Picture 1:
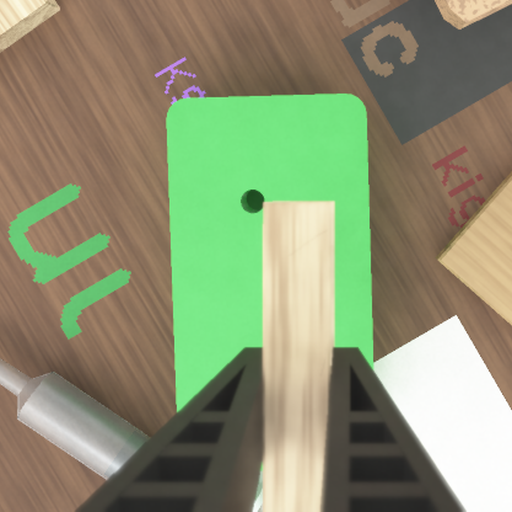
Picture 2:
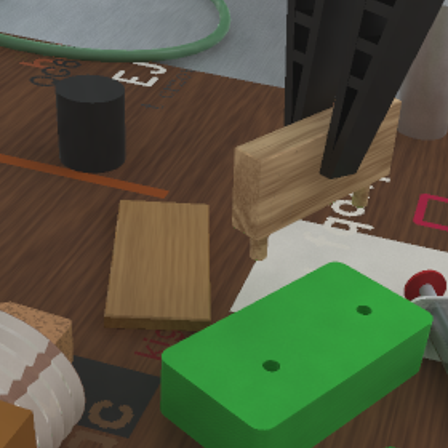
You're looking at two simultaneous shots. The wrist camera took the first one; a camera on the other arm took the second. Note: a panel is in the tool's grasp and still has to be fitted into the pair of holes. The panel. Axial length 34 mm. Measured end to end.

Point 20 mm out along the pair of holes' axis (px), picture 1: (244, 318)

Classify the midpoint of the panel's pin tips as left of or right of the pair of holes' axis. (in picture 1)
Right

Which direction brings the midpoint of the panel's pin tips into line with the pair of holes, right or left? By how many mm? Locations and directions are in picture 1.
Left, 13.1 mm
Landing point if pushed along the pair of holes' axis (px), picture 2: (298, 311)
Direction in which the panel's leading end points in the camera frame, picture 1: [0.00, 0.02, 1.00]

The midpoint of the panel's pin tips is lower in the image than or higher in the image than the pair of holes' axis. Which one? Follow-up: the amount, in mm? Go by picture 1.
Lower, 4.3 mm

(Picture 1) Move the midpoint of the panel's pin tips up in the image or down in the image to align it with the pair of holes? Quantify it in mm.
Up, 4.3 mm
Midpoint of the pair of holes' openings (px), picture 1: (255, 300)

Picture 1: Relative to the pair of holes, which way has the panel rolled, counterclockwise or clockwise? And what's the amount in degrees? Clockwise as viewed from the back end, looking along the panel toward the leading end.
Clockwise, 2°

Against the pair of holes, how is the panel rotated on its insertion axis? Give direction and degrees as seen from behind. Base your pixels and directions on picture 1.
Clockwise 2°
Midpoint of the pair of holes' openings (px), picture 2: (320, 336)
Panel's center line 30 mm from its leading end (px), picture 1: (298, 389)
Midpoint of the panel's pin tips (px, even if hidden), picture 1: (308, 352)
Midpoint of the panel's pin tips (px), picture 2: (310, 229)
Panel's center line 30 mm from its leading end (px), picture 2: (321, 137)
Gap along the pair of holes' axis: 30.0 mm
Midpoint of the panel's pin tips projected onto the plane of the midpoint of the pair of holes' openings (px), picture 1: (315, 320)
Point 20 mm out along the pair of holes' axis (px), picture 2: (329, 283)
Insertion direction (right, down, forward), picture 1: [0.00, -0.03, 1.00]

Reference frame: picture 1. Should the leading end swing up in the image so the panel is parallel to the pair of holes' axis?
Yes

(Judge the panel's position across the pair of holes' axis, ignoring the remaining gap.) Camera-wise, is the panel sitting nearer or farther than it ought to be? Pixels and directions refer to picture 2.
farther

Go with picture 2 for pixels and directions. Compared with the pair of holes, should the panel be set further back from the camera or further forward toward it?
Further forward
